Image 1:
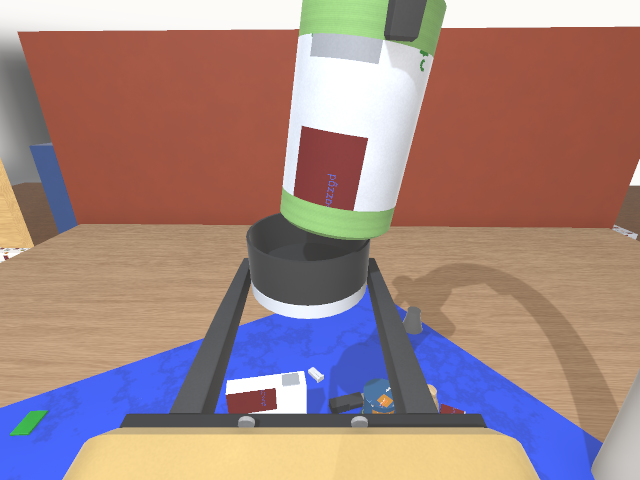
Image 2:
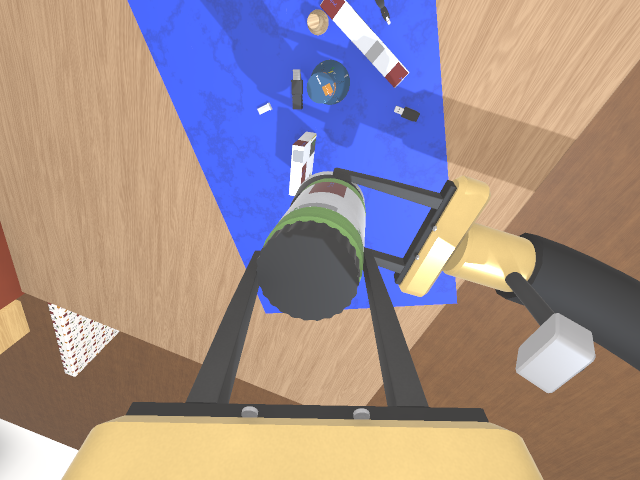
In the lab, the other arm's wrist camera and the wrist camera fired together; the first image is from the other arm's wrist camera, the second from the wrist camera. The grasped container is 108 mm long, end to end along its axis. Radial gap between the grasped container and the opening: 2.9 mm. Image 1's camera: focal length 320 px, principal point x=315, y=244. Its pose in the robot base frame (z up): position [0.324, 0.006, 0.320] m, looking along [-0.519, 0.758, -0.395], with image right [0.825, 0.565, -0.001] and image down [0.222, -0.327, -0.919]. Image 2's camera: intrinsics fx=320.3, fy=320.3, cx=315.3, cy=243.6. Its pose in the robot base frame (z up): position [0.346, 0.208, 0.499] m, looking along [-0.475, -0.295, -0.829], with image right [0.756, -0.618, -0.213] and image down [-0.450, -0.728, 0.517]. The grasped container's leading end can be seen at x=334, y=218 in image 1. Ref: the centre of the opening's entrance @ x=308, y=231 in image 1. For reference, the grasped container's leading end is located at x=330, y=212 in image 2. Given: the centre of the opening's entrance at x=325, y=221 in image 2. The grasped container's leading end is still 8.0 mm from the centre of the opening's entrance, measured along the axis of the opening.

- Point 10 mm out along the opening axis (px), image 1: x=308, y=214
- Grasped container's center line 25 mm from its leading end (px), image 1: x=343, y=171
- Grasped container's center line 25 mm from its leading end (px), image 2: x=326, y=222
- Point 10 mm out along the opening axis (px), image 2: x=323, y=226
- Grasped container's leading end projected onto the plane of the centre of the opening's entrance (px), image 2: x=331, y=208
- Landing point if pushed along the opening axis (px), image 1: x=334, y=232
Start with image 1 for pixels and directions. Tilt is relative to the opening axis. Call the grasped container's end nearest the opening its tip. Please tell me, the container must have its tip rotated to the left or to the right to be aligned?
To the right.
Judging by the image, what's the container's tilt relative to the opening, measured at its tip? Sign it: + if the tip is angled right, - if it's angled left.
-8°
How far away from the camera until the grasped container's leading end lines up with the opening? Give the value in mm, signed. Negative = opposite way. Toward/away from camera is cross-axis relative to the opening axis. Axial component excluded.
1.1
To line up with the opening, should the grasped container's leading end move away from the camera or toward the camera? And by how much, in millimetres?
1.1 mm away
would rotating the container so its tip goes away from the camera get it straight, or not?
yes
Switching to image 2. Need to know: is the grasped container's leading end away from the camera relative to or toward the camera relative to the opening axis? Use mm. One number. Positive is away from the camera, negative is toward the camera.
-13.4
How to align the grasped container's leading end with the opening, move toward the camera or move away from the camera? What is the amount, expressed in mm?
13.4 mm away
